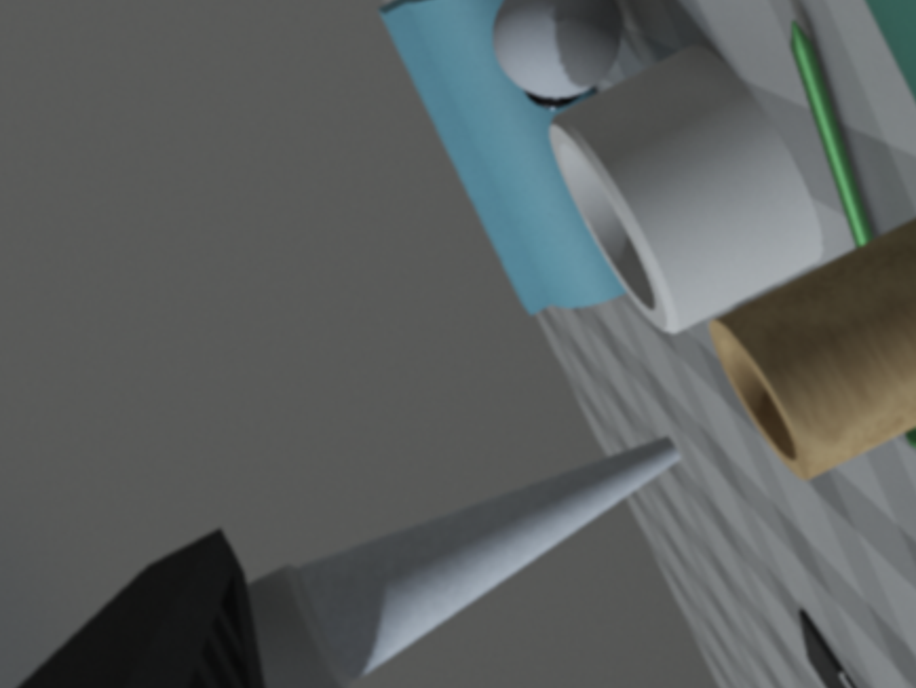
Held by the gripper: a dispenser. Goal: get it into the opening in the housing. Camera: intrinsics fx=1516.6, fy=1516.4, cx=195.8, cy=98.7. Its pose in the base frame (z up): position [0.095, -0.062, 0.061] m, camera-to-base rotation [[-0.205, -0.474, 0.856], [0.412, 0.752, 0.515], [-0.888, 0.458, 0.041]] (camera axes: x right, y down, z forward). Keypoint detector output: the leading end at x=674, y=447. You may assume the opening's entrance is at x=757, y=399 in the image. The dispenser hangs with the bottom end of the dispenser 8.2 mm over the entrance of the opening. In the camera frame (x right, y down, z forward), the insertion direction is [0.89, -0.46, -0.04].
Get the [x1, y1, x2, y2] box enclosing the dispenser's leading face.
[667, 435, 680, 458]
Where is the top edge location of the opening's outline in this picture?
x=721, y=338
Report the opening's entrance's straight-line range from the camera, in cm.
13.9 cm
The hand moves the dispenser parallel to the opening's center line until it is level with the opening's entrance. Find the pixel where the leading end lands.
x=762, y=402
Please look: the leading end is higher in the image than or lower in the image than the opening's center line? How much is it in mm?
0 mm
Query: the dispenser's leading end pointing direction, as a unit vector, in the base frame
[-0.01, -0.01, -1.00]
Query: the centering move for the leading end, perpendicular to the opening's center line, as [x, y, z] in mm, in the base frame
[1.2, 0.7, 0.0]
